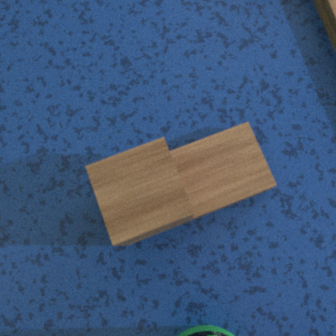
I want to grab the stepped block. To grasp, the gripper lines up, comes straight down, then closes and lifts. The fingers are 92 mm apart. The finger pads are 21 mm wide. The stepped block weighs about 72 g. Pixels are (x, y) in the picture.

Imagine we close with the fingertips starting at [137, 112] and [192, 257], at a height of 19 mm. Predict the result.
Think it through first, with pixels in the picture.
Way in: clear.
The fingers overlap it by 27 mm from their tips.
Width at the pads: 42 mm
Once gripped, the pads press on it head-on.
Weight: about 72 g
Center of mass: [167, 188], 2 mm horizontally from the middle of where it's gripped
The pads can hold that.
Answer: It's held firmly, and lifts cleanly.
